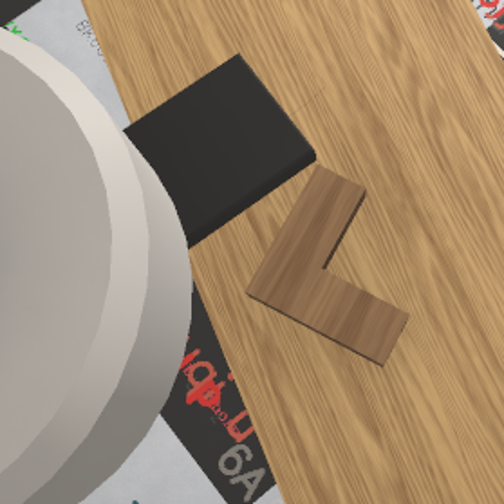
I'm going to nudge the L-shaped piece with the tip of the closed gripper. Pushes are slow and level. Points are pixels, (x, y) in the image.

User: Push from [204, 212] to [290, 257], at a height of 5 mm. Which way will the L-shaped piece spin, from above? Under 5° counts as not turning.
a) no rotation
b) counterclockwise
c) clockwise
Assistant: a
